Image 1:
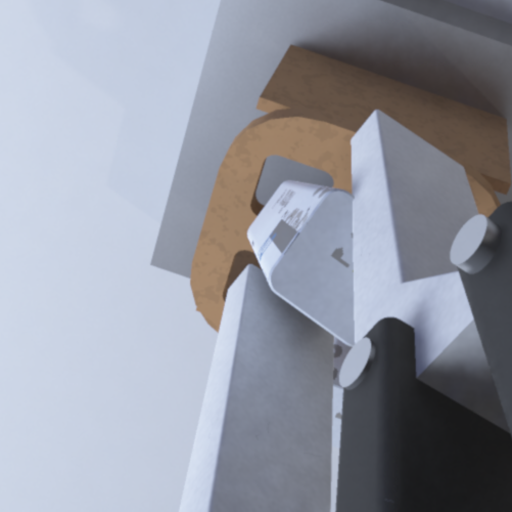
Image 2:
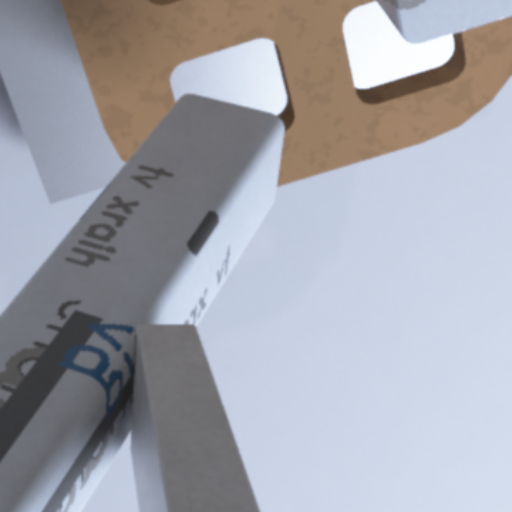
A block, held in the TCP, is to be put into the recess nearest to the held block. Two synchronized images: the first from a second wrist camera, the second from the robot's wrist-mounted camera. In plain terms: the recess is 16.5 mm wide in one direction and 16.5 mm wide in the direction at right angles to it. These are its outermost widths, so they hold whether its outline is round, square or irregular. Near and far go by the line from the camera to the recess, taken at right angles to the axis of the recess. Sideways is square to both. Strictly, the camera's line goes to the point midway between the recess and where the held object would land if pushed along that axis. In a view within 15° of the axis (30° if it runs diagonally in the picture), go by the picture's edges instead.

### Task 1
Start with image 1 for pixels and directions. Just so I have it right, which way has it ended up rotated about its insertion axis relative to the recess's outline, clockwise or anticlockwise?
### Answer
Clockwise
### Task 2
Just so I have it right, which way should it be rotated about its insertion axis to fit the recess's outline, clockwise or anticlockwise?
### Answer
Anticlockwise
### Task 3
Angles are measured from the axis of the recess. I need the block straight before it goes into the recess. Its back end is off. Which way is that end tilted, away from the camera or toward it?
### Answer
Toward the camera.
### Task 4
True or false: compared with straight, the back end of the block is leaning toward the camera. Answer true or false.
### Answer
true
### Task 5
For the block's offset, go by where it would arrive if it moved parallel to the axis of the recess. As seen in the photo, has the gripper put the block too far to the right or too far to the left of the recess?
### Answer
It has put it too far to the right.
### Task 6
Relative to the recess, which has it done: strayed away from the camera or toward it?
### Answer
toward
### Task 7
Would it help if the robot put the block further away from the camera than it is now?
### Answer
Yes
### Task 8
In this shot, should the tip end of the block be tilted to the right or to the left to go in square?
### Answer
It should be tilted to the right.
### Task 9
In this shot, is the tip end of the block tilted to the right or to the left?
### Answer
It's tilted to the left.
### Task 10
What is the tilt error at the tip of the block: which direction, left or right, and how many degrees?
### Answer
Left, 5.3°
